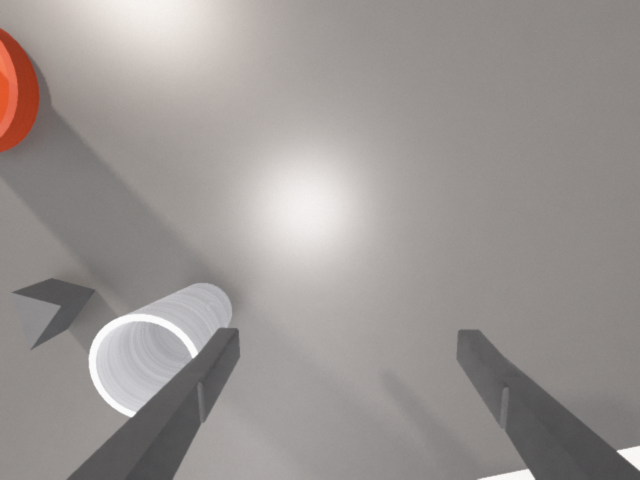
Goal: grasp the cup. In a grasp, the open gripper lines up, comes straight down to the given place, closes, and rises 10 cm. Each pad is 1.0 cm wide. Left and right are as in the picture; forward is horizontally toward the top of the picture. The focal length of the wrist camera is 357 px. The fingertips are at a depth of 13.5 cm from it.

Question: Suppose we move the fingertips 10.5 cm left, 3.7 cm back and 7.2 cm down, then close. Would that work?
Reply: Yes

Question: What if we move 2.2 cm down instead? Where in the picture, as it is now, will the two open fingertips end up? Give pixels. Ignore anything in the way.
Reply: (253, 320) and (440, 321)

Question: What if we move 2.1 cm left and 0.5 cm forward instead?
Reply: (184, 329) and (399, 330)

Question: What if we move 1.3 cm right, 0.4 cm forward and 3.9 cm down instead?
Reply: (286, 298) and (457, 299)

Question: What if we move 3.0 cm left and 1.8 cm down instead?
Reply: (183, 323) and (372, 324)

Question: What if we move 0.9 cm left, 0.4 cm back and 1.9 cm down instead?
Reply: (231, 330) and (420, 332)

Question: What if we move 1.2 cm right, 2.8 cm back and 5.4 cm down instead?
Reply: (289, 346) and (442, 347)

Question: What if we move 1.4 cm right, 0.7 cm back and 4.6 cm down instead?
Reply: (292, 315) and (455, 316)

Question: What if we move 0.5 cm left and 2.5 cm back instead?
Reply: (229, 401) and (438, 405)
